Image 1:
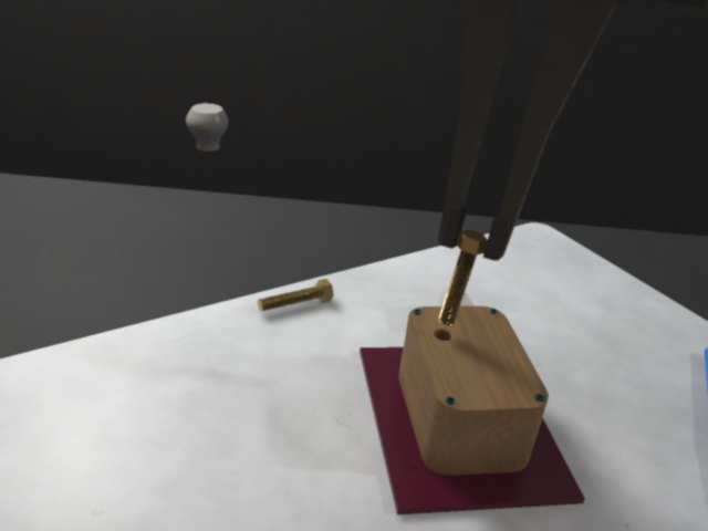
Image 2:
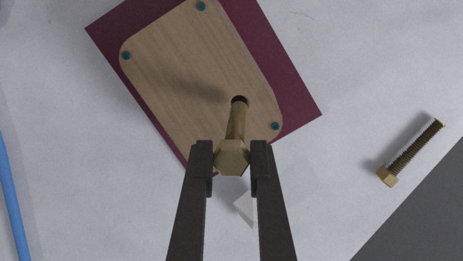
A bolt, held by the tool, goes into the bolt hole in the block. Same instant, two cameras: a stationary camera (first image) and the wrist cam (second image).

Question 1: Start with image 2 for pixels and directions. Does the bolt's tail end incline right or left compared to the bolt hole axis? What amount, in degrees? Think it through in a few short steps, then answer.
Tip at (239, 108)
30 mm back along its center line: (234, 141)
If it were straight, that would be at (240, 131)
The difference has a component of 7.1 px left
At about 2.58 px/mm, that's 7.1 / 2.58 = 2.8 mm
Its tail end leans asin(2.8 / 30) = 5° that way, so its tip points right
=> left, 5°

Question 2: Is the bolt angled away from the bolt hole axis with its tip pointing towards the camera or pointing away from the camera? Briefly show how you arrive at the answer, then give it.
If it were straight, the bolt would be seen about 17° from end-on
It's seen about 25° from end-on
Its tail end leans 25 - 17 = 8° away from the camera, so its tip points towards the camera
=> towards

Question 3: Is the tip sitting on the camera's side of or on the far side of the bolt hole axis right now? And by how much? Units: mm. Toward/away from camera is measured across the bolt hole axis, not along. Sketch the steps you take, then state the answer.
Image 2: tip at (239, 108), bolt hole at (239, 104)
Image 1: tip at (446, 321), bolt hole at (443, 334)
Let g be the gap along the axis, d the offset away from image 2's camera, and s the offset to the right in image 2
s ≈ -0.1 mm
In image 2 it looks 2.2 mm out along the axis: 0.28 g + 0.96 d = 2.2
In image 1 it looks 6.3 mm out along the axis: 0.81 g + 0.58 d + 0.07 s = 6.3
Solving: g = 7.8 mm, d = 0.0 mm
=> 0.0 mm
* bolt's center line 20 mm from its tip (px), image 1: (458, 285)
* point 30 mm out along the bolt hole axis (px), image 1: (453, 282)
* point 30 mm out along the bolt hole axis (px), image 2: (240, 125)
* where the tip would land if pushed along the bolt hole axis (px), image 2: (239, 104)
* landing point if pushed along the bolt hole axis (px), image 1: (443, 334)

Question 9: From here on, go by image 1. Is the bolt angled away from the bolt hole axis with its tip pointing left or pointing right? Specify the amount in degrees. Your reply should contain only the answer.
left, 6°

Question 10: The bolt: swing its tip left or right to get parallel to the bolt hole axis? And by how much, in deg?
right, 6°
